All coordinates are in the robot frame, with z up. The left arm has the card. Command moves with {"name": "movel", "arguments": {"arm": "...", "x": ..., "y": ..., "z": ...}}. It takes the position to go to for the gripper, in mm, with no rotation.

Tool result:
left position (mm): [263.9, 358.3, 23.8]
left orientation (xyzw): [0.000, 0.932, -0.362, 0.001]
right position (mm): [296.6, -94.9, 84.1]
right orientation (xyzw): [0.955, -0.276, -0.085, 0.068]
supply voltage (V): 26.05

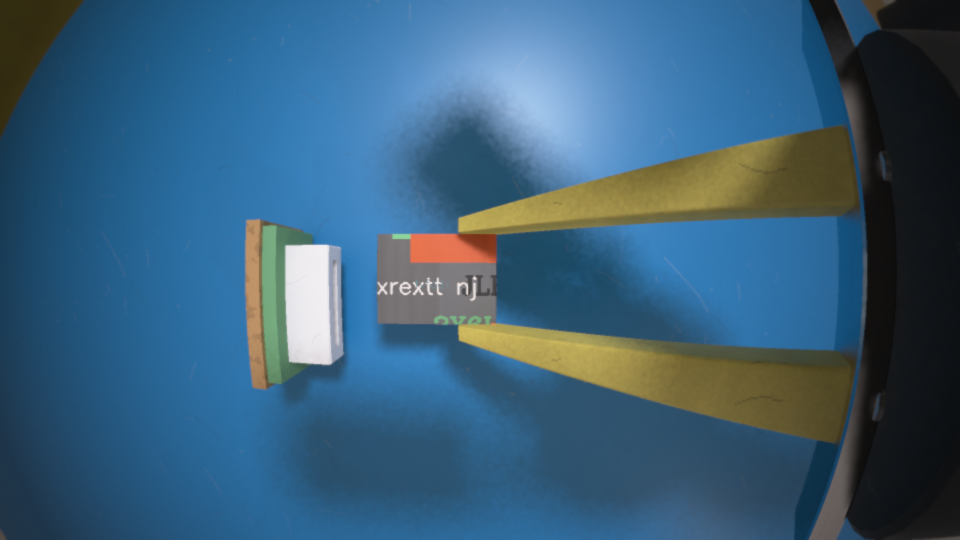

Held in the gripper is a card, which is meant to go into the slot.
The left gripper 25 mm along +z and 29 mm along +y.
{"name": "movel", "arguments": {"arm": "left", "x": 263.9, "y": 387.3, "z": 48.8}}
